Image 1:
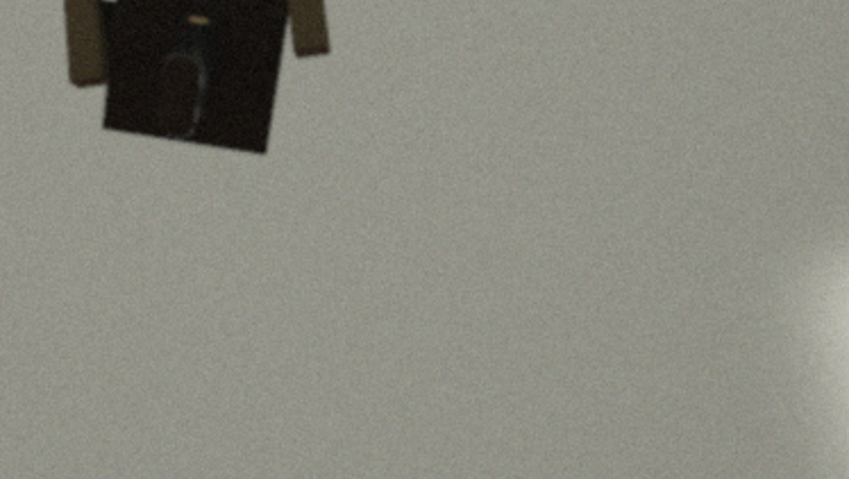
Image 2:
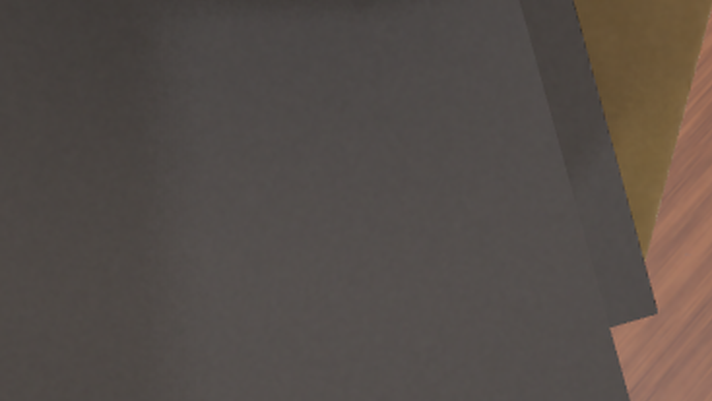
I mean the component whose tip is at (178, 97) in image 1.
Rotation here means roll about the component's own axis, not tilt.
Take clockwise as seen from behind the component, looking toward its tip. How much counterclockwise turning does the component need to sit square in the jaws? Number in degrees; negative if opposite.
-17

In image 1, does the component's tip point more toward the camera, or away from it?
Toward
